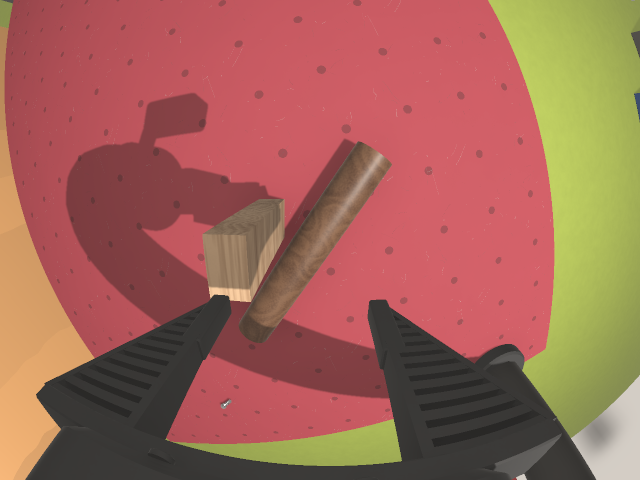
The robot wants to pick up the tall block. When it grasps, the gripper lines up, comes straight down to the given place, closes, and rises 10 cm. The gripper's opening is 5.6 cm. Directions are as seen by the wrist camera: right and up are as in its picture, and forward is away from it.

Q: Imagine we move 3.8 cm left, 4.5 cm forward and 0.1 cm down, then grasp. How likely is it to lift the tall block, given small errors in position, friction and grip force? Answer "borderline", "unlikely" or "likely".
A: borderline

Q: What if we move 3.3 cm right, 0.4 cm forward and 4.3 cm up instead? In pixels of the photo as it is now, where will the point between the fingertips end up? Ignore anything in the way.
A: [377, 201]

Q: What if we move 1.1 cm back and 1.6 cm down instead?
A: [296, 356]

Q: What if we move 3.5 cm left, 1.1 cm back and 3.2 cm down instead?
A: [213, 383]

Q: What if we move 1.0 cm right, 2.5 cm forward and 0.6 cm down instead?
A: [322, 307]

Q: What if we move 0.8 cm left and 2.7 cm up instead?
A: [277, 241]

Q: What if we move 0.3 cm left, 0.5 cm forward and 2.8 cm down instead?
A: [293, 365]

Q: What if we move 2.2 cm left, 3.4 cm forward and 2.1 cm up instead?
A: [262, 252]

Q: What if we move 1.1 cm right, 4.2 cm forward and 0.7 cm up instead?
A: [324, 276]
